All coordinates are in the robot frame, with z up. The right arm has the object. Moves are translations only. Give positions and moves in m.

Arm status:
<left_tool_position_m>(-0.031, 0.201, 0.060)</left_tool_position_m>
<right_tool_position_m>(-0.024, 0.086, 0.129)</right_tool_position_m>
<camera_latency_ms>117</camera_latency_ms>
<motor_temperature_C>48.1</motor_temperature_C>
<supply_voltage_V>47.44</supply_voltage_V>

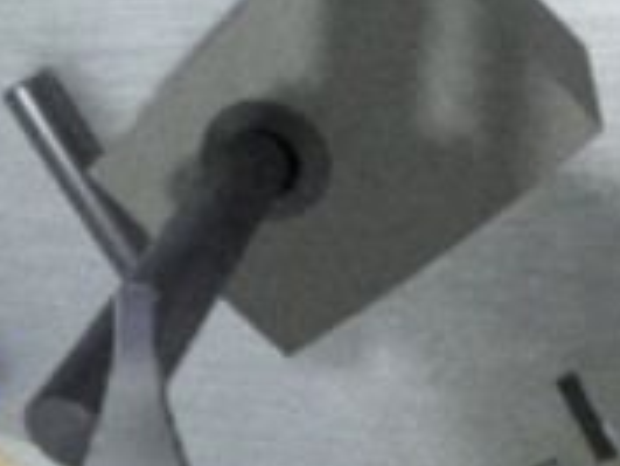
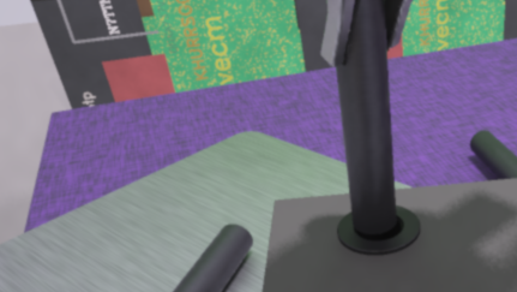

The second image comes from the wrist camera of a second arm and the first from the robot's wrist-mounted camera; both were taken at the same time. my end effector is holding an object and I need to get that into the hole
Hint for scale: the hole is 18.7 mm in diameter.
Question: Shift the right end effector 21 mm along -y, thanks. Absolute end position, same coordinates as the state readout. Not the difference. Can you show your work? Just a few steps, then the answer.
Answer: Now at (-0.024, 0.086, 0.129)
Move by (0.000, -0.021, 0.000)
x: -0.024 + 0.000 = -0.024
y: 0.086 - 0.021 = 0.065
z: 0.129 + 0.000 = 0.129
So: (-0.024, 0.065, 0.129)
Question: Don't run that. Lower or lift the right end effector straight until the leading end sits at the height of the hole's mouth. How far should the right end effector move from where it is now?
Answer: (0.000, 0.000, 0.000)
